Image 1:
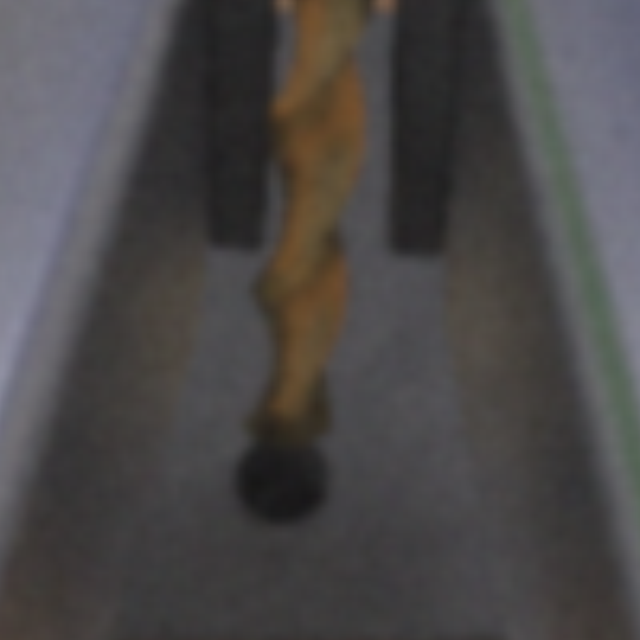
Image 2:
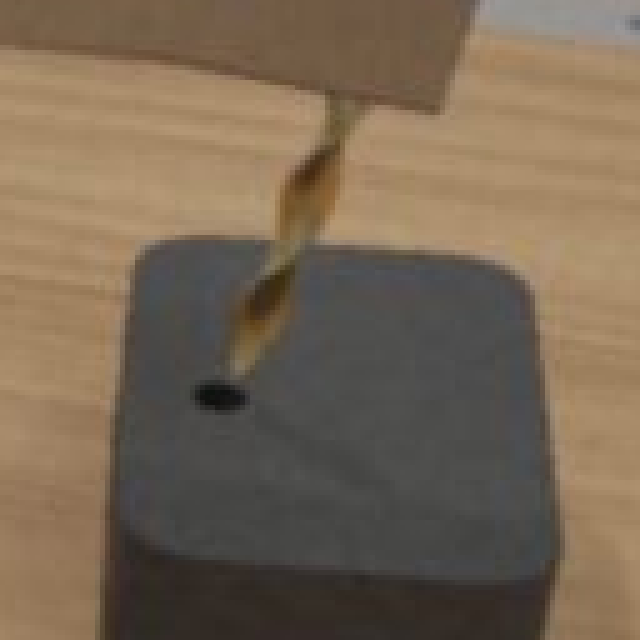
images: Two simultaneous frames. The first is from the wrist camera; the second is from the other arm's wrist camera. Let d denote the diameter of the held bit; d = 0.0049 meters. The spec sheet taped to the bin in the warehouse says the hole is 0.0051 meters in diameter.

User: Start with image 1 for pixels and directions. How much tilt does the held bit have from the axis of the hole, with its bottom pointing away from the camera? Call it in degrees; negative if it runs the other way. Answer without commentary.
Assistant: -12

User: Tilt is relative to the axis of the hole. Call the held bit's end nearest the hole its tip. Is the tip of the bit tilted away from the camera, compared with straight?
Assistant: No
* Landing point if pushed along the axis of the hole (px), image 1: (286, 453)

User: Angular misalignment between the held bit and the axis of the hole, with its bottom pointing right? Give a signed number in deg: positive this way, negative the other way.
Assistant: -2

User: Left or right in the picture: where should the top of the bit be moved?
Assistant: Left
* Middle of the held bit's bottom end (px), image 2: (241, 362)
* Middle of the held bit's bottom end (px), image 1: (286, 426)
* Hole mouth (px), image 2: (220, 397)
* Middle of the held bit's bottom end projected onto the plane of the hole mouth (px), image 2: (235, 399)
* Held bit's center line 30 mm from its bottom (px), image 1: (319, 49)

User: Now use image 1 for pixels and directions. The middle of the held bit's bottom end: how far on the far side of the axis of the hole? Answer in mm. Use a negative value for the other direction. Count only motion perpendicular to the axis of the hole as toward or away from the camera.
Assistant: 1
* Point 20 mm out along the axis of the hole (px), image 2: (248, 196)
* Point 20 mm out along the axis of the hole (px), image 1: (284, 325)
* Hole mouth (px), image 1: (282, 478)
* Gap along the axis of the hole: 4 mm
